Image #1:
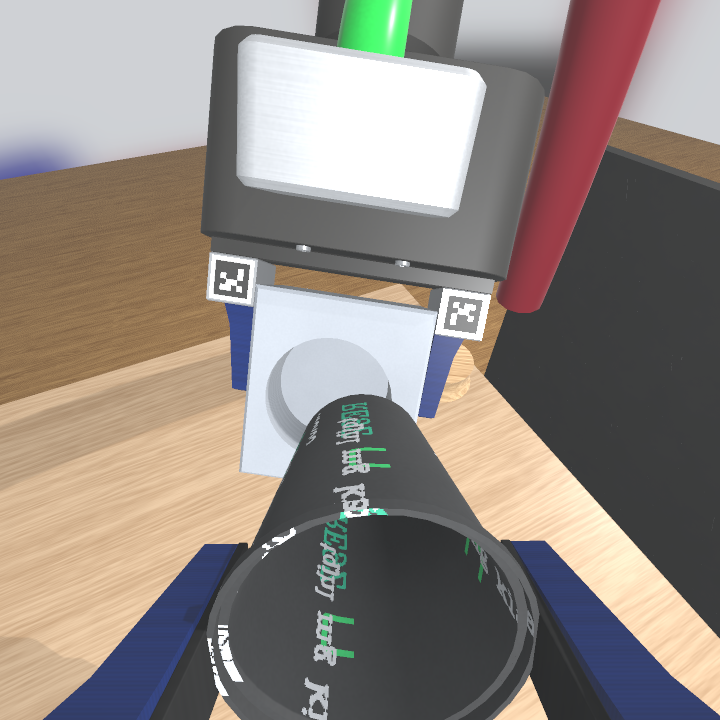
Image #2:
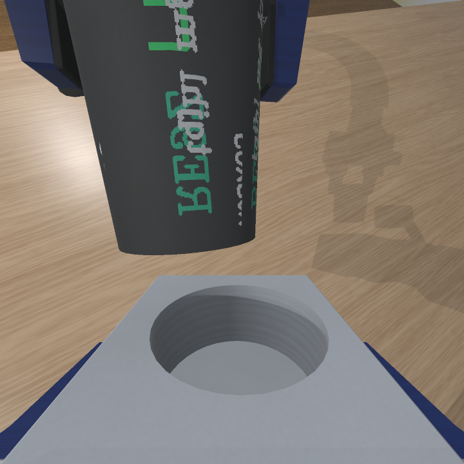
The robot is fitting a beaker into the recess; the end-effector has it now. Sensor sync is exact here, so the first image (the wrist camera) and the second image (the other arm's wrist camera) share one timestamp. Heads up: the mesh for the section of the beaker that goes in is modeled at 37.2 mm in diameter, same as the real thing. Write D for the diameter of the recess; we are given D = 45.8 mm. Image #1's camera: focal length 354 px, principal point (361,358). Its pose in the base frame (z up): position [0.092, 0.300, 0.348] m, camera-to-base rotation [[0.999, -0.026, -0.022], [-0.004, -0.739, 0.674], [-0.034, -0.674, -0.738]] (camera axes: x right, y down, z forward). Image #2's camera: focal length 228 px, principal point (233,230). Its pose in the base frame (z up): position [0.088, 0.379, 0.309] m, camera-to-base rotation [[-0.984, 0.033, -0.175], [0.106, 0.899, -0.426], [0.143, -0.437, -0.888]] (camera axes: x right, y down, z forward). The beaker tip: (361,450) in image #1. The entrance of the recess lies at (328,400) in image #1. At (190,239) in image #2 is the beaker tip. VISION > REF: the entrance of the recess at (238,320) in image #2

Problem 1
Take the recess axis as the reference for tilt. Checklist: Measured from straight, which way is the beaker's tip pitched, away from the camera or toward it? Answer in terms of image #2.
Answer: The tip is pitched 4° toward the camera.
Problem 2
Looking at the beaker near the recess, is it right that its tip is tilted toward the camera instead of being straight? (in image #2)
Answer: Yes
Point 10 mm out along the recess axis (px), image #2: (238,286)
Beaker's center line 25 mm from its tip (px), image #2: (182,149)
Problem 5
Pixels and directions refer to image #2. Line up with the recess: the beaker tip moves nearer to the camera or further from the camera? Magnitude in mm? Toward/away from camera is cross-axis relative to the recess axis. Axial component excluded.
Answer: 8.4 mm nearer
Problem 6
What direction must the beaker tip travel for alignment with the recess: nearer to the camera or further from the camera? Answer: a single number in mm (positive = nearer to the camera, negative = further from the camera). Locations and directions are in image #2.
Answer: 8.4
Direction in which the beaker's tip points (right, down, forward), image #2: [0.06, 0.99, 0.13]
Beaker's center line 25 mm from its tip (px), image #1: (365,504)
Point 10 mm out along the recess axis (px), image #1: (325,410)
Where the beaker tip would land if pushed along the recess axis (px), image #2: (192,306)
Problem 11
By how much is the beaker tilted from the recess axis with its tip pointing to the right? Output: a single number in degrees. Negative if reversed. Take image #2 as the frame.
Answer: 3
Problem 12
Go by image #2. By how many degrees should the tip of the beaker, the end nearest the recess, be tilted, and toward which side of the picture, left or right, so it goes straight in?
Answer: 3° to the left
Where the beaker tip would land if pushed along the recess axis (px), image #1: (362,424)
